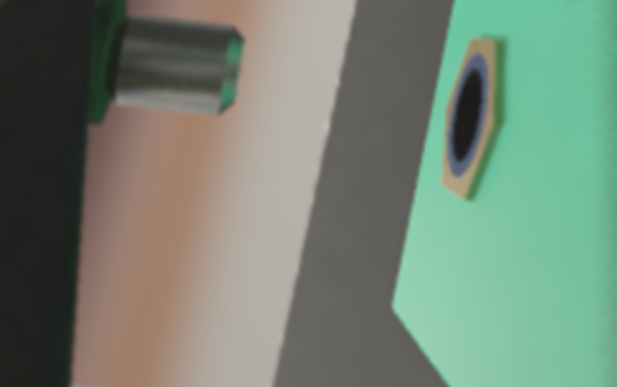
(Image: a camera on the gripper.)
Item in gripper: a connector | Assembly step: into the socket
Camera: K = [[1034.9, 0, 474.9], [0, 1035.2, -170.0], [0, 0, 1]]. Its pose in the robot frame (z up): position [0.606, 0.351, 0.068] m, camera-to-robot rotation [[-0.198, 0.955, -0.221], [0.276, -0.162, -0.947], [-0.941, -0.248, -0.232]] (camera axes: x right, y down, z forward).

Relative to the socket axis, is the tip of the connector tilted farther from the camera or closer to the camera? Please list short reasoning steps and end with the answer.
If it were straight, the connector would be seen about 86° from end-on
It's seen about 92° from end-on
Its rear end leans 92 - 86 = 6° farther from the camera, so its tip points closer to the camera
Final answer: Closer
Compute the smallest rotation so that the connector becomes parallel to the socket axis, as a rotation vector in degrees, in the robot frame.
[-5, -5, 0]
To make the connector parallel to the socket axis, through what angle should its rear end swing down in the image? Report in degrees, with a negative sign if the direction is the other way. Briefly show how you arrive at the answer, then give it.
Tip at [240, 71]
10 mm back along its center line: [149, 61]
If it were straight, that would be at [150, 53]
The difference has a component of 7.5 px down in the image
At about 9.35 px/mm, that's 7.5 / 9.35 = 0.8 mm
Its rear end leans asin(0.8 / 10) = 5° that way, so its tip points up in the image
Final answer: -5
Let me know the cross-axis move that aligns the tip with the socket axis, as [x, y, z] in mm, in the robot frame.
[-0.2, 2.3, 0.0]
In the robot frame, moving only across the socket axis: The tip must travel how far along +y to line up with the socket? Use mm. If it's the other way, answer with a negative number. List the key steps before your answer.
Move down in the image ≈ -0.1 mm, along [1.00, 0.04, 0.00]
Move farther from the camera ≈ -2.3 mm, along [0.04, -1.00, 0.00]
y: -0.1 × 0.04 + -2.3 × -1.0 = 2.3 mm
Final answer: +2.3
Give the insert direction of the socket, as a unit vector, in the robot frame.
[0.00, 0.00, -1.00]
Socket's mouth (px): [467, 114]
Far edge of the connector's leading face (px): [241, 71]
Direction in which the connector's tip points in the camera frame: [0.98, 0.15, 0.16]
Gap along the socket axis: 26.5 mm
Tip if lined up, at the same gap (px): [242, 70]
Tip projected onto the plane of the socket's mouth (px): [461, 114]
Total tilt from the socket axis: 7°
